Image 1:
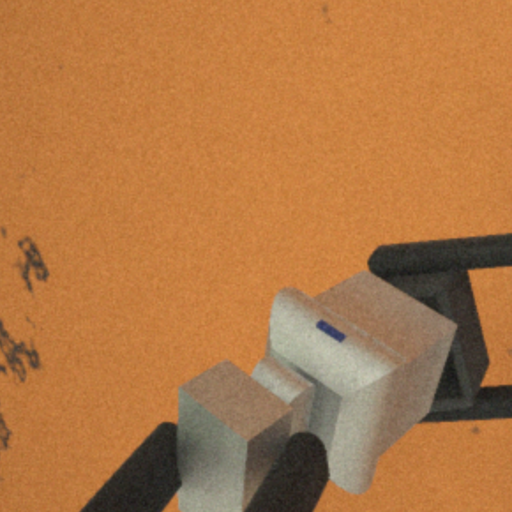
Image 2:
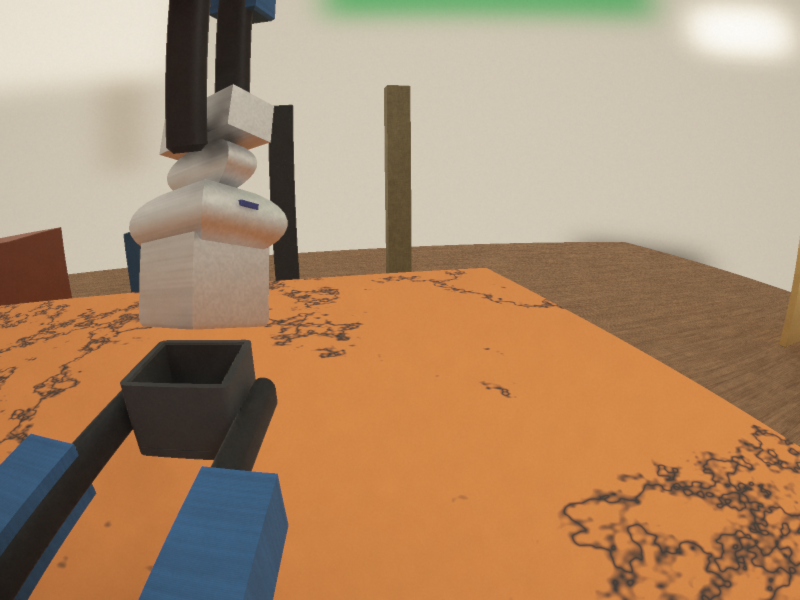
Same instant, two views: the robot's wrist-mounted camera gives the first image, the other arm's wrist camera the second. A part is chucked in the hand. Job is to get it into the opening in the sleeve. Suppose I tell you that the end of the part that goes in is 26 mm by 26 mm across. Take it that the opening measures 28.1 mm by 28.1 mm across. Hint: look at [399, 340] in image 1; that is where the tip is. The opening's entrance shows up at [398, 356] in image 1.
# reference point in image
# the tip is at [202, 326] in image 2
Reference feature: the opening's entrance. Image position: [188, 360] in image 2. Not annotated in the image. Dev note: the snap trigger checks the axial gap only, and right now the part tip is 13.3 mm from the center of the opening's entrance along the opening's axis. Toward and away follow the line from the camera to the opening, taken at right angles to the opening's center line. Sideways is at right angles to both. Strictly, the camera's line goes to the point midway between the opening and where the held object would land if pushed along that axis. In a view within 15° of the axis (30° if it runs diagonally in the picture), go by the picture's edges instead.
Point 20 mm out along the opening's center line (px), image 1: [373, 391]
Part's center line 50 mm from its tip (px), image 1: [252, 446]
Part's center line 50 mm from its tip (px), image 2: [211, 148]
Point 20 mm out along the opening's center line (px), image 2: [178, 296]
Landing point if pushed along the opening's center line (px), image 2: [209, 371]
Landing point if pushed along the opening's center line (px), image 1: [414, 319]

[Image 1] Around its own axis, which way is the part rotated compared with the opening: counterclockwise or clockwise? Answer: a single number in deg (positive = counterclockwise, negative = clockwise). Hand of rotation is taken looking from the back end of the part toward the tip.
-33

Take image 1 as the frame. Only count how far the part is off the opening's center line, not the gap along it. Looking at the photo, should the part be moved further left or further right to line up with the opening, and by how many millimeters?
Further left, 5.3 mm

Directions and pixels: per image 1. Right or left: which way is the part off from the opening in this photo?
It's off to the right.

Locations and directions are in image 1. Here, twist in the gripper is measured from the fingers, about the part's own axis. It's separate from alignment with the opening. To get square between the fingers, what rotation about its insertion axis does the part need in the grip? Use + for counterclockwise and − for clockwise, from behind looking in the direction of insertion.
21°

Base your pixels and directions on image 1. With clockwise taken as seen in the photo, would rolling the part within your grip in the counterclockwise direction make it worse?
No

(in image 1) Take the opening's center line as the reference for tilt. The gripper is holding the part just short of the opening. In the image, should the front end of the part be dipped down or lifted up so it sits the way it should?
down

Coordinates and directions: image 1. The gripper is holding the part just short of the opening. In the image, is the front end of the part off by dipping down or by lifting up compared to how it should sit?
up

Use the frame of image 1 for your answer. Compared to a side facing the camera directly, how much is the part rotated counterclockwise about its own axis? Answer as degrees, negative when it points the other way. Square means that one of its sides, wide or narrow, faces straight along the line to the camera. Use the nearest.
30

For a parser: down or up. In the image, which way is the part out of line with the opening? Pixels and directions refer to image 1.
up

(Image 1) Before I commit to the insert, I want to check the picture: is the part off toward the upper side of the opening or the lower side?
It's off toward the upper side in the picture.

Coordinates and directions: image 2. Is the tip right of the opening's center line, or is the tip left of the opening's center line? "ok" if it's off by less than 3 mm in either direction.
Right

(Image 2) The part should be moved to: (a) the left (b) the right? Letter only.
a
